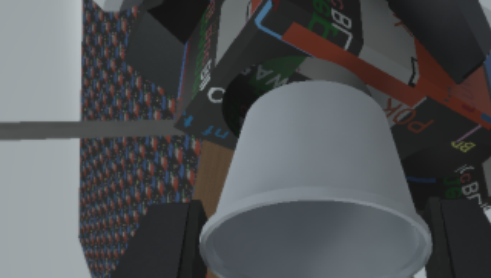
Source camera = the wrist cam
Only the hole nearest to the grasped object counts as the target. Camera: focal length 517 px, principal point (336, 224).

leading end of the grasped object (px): (316, 132)
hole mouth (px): (298, 113)
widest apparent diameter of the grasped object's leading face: 144 px
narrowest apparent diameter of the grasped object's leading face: 93 px
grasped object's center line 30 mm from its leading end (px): (316, 249)
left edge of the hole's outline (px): (222, 113)
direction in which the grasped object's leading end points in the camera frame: [-0.02, -0.87, 0.49]
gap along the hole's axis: 8 mm
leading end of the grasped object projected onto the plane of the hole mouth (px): (315, 105)
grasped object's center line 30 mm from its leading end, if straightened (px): (318, 249)
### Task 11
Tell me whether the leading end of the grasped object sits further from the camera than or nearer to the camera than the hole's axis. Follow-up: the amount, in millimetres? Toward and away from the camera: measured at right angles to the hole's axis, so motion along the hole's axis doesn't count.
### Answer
nearer, 3 mm
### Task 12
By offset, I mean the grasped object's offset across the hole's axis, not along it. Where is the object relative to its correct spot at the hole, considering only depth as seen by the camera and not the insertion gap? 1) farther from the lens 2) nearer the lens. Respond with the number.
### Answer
2
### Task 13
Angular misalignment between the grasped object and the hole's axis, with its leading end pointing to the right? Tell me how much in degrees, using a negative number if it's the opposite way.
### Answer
1
